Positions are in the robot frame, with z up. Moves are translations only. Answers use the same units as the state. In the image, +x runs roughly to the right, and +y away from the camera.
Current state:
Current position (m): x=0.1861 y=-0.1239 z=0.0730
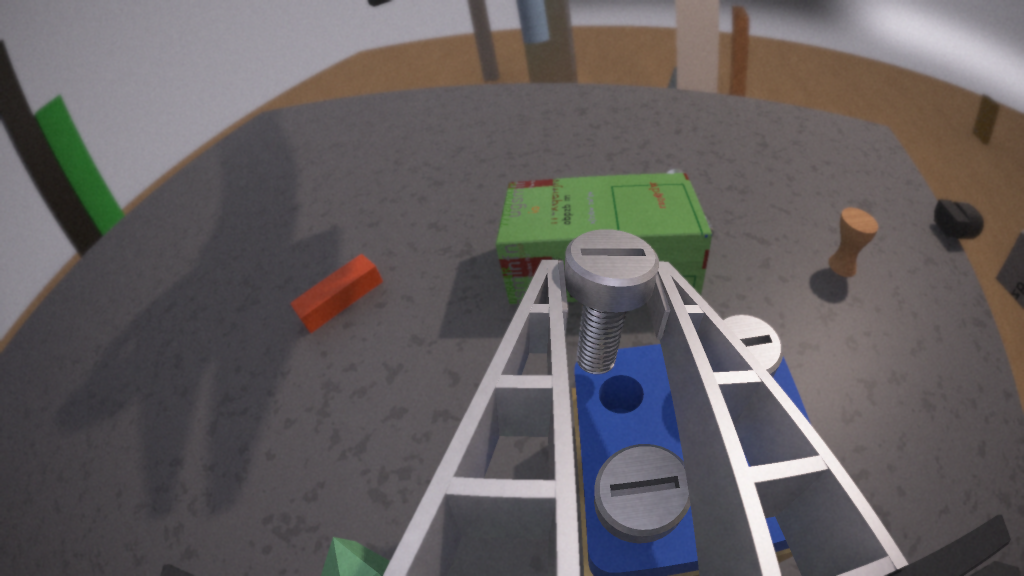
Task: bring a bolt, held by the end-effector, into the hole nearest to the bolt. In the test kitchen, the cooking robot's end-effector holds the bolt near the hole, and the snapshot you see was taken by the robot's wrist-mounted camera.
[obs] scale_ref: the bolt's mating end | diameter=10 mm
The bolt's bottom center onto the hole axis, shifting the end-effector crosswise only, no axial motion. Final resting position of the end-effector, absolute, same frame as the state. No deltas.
x=0.1918 y=-0.1304 z=0.0730
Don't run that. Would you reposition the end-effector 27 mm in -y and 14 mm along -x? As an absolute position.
x=0.1721 y=-0.1509 z=0.0730
